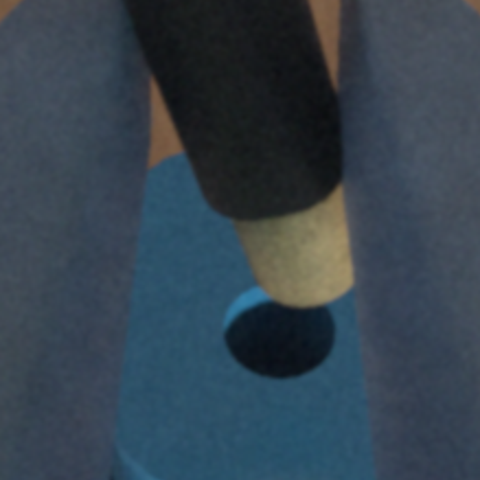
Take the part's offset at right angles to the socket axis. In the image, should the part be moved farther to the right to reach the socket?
No

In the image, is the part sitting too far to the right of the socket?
Yes

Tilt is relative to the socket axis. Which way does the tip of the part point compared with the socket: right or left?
Right

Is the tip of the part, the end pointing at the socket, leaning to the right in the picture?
Yes

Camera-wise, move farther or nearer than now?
Farther

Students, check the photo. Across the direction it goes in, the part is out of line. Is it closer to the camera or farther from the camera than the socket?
Closer
